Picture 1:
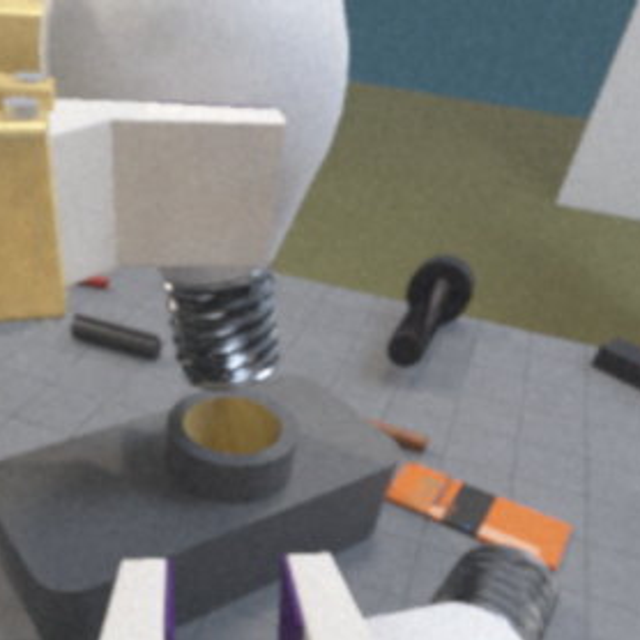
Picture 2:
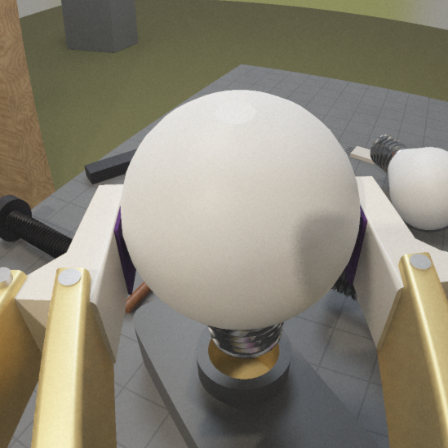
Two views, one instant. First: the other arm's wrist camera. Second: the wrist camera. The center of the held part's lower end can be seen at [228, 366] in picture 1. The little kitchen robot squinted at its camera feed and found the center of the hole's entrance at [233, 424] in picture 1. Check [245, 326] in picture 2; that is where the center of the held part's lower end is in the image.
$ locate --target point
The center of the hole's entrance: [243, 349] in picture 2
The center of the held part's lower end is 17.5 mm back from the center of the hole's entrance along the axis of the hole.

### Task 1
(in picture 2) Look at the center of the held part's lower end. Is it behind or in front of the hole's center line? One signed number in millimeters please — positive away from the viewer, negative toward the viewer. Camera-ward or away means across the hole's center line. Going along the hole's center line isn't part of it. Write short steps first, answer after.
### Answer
Picture 2: leading end at [245, 326], hole at [243, 349]
Picture 1: leading end at [228, 366], hole at [233, 424]
Let g be the gap along the axis, d the offset away from picture 2's camera, and s the offset to the right in picture 2
s ≈ 0.5 mm
In picture 2 it looks 7.9 mm out along the axis: 0.58 g + 0.82 d = 7.9
In picture 1 it looks 14.0 mm out along the axis: 0.83 g + 0.06 d - 0.56 s = 14.0
Solving: g = 17.4 mm, d = -2.7 mm
So: -2.7
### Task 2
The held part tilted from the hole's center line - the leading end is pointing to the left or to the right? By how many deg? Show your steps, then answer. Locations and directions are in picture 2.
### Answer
Leading end at [245, 326]
50 mm back along its center line: [241, 234]
If it were straight, that would be at [248, 209]
The difference has a component of 6.4 px to the left
At about 3.86 px/mm, that's 6.4 / 3.86 = 1.7 mm
Its upper end leans asin(1.7 / 50) = 2° that way, so its leading end points to the right
So: Right, 2 degrees
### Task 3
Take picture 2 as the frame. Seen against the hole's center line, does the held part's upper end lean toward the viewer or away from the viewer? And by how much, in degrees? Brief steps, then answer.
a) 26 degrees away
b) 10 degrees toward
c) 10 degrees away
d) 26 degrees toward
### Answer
If it were straight, the held part would be seen about 38° from end-on
It's seen about 28° from end-on
Its upper end leans 38 - 28 = 10° toward the viewer, so its leading end points away from the viewer
So: b
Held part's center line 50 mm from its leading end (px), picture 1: [201, 134]
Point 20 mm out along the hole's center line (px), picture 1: [239, 356]
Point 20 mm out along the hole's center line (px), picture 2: [244, 315]
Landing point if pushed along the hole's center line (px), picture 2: [245, 355]
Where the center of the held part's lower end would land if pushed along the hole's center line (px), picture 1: [223, 424]
